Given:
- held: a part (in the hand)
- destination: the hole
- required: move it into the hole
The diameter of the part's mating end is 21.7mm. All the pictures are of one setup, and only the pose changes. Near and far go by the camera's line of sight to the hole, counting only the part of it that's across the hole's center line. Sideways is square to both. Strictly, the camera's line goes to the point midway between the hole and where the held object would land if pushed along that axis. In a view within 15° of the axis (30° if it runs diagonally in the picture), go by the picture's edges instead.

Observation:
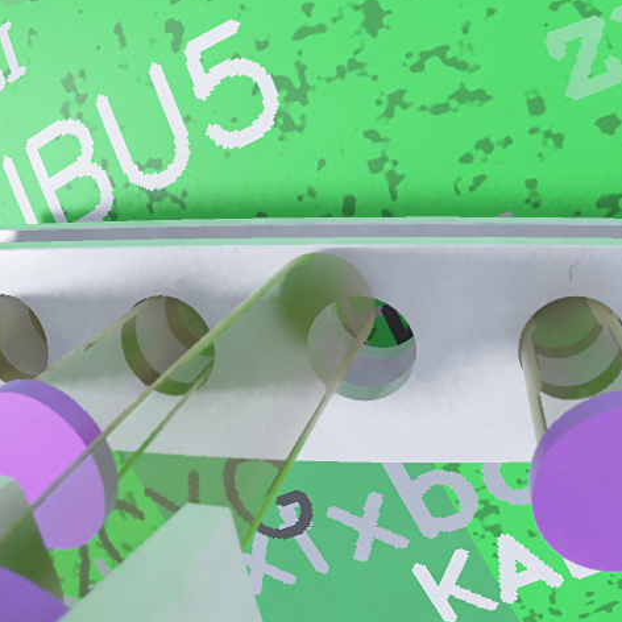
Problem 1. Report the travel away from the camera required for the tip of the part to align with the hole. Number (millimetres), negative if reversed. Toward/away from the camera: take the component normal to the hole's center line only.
5.0
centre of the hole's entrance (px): (361, 350)

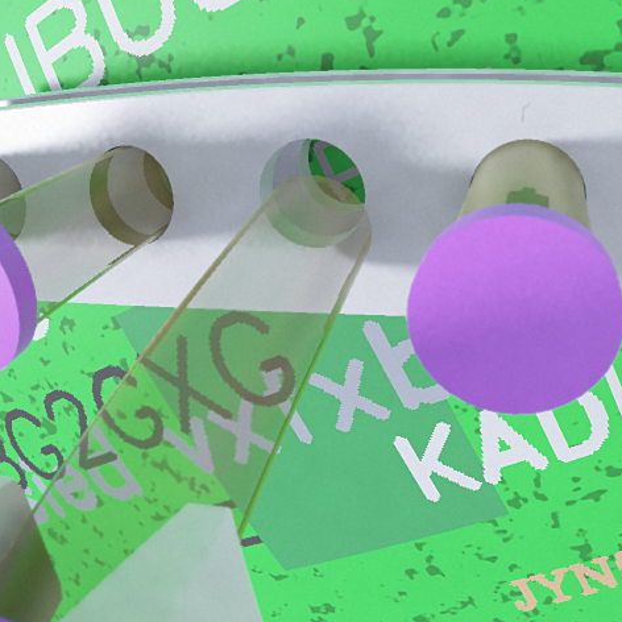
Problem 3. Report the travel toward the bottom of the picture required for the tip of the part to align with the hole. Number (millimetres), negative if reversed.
-4.1
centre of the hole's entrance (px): (311, 194)

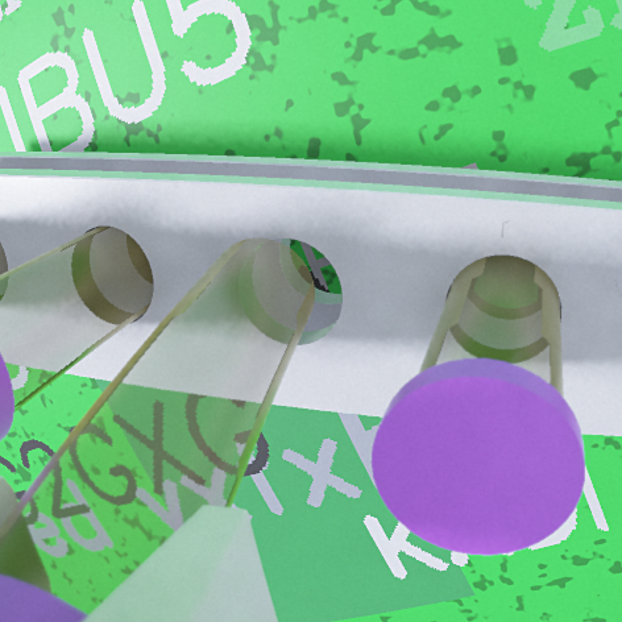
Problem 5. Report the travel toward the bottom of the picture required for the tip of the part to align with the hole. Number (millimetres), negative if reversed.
1.4
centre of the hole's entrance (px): (289, 293)

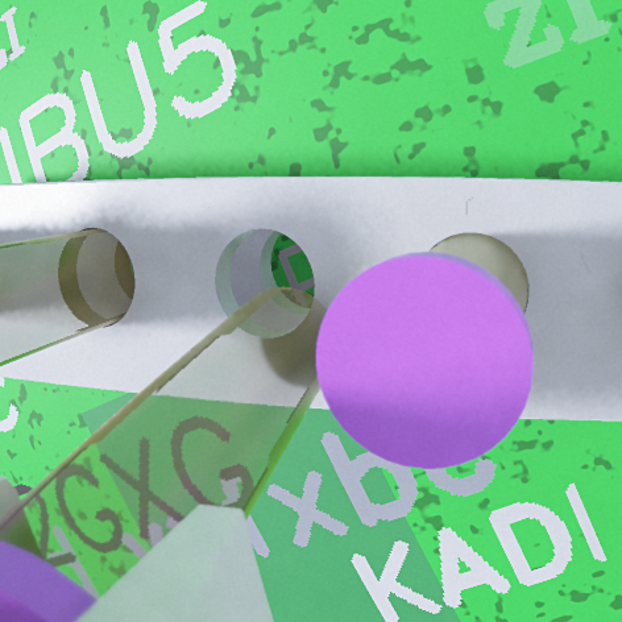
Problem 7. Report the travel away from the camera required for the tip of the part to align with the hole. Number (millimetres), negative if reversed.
0.3
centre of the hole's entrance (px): (263, 283)

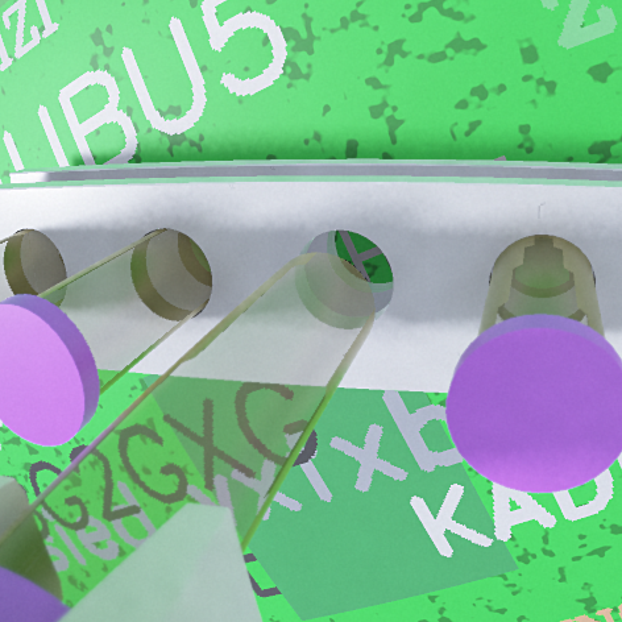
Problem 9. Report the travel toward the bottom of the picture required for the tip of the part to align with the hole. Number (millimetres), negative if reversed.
0.0
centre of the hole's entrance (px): (343, 280)

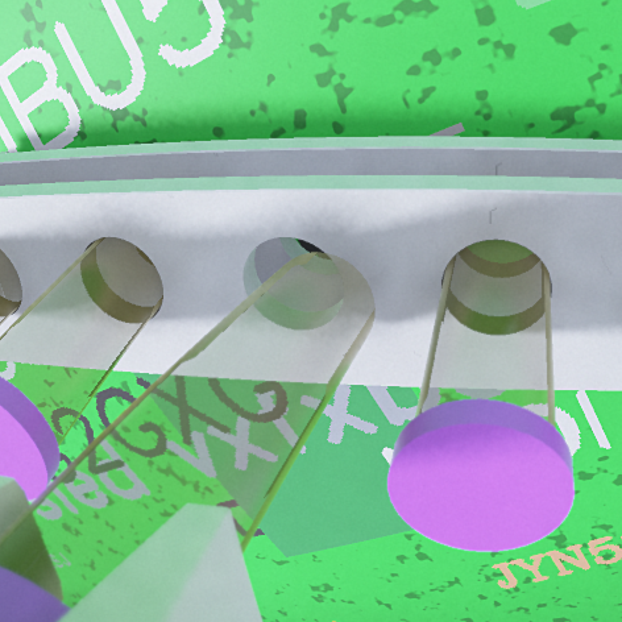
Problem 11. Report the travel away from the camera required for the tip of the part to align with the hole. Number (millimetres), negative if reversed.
5.4
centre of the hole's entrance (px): (292, 285)

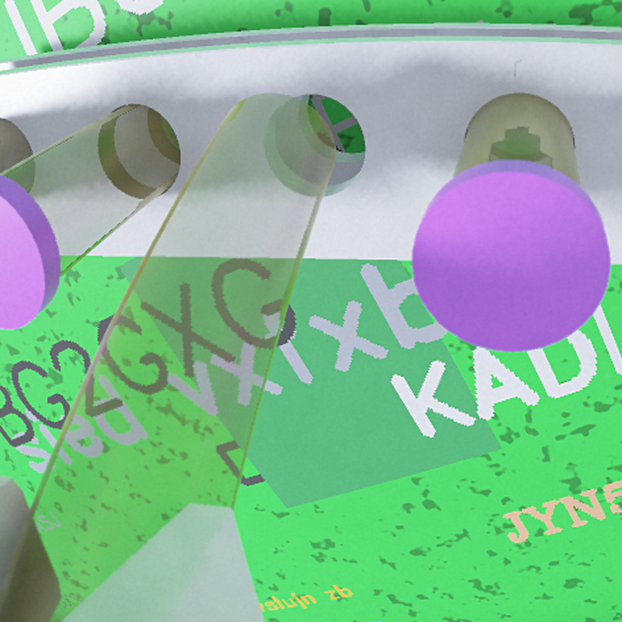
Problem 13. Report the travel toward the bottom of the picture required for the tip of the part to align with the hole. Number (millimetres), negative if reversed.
6.8
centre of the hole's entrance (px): (313, 146)

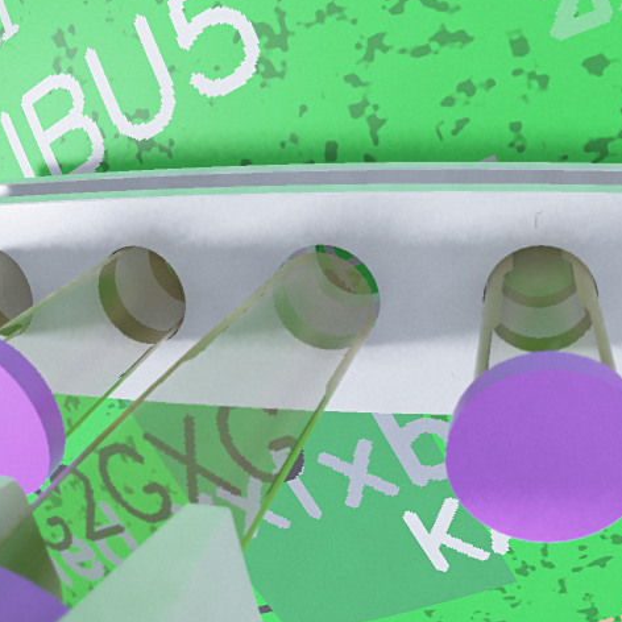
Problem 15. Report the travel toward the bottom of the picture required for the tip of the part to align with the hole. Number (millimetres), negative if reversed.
-0.2
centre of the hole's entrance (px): (325, 298)
